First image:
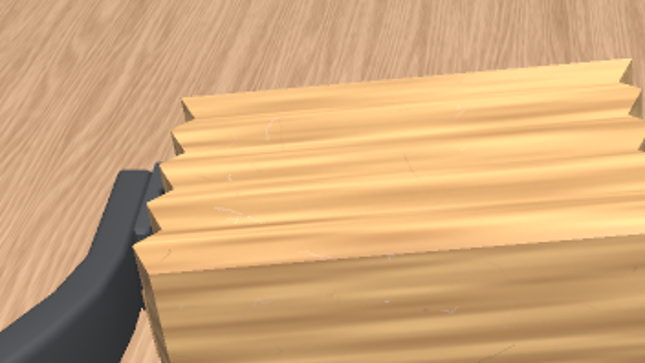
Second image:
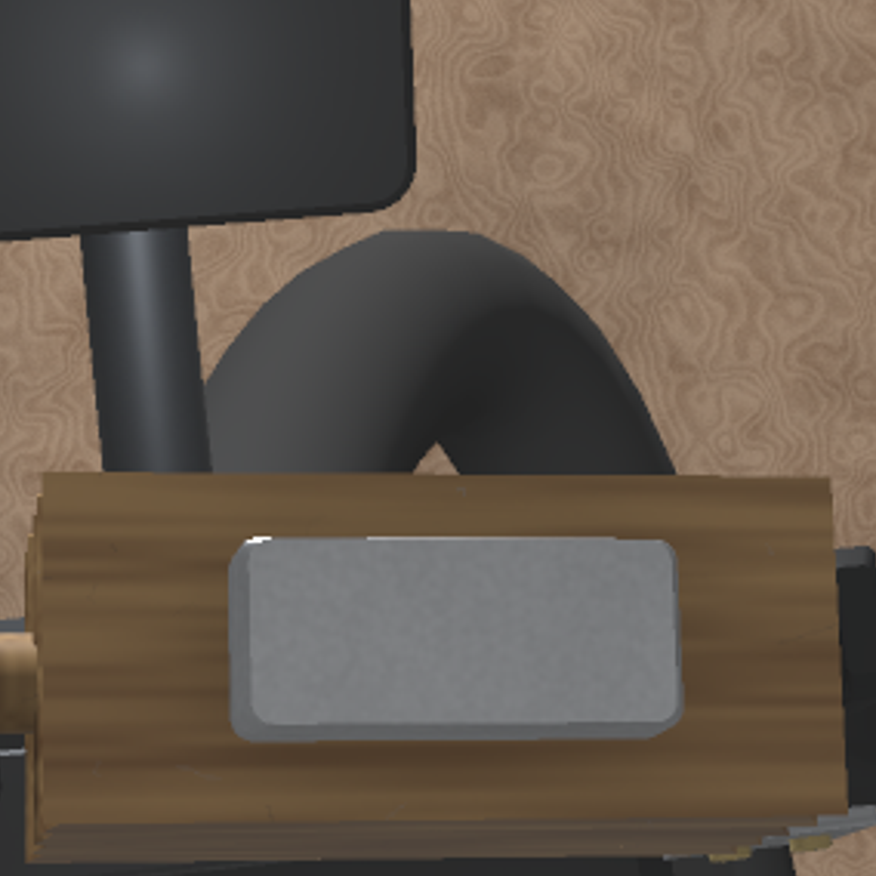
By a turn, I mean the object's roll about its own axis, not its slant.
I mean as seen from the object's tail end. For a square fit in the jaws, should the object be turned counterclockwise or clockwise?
clockwise

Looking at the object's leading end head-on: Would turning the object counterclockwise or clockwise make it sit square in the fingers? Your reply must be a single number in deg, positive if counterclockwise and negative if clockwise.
+5.8

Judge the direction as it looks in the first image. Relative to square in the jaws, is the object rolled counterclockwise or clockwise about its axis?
counterclockwise

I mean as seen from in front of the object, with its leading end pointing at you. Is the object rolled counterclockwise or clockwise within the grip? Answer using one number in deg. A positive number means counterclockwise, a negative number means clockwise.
-5.8
